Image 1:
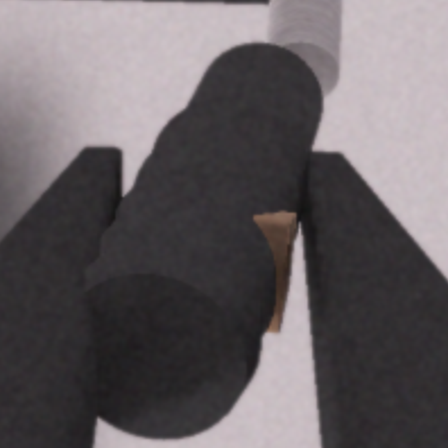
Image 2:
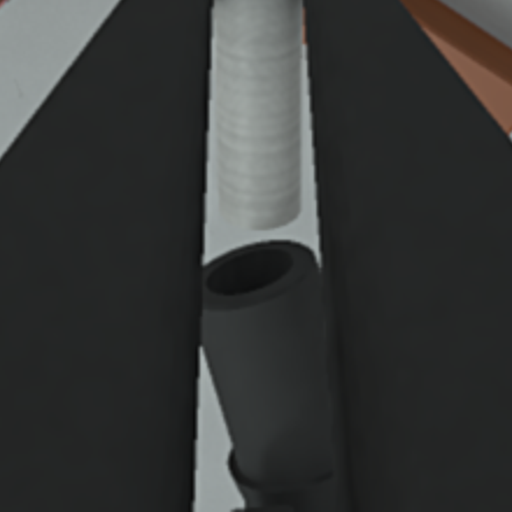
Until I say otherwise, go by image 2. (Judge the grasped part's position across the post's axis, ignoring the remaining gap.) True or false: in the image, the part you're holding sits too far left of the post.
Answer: True

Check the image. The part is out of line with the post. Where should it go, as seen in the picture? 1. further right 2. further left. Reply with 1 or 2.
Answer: 1

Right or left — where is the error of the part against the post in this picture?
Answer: Left

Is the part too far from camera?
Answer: No

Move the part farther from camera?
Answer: Yes

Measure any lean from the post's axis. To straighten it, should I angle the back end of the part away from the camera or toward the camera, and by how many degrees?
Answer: Away from the camera, 9.4 degrees

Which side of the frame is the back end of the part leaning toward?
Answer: Right
